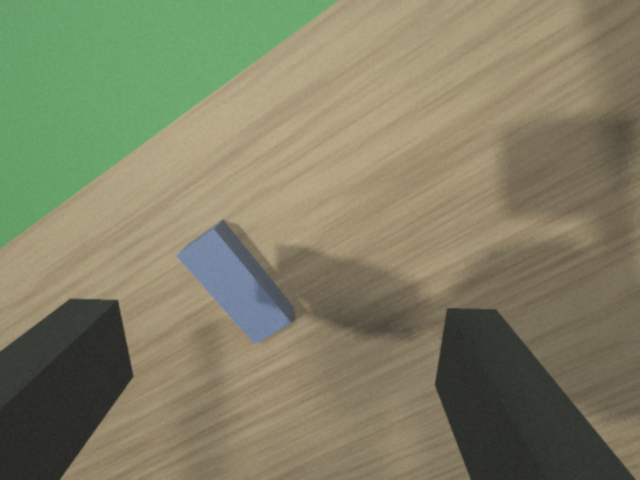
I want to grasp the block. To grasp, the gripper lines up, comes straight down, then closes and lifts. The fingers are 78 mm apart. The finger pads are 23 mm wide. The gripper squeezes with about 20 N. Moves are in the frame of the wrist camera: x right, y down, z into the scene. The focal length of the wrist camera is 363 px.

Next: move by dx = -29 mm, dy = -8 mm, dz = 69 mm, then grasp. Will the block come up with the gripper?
Yes

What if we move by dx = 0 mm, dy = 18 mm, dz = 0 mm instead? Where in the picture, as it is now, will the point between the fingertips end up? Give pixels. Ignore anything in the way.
[282, 416]

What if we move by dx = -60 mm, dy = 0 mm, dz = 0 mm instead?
[42, 343]

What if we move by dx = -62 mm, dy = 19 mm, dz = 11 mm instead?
[65, 398]

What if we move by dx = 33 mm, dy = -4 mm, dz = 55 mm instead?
[378, 294]
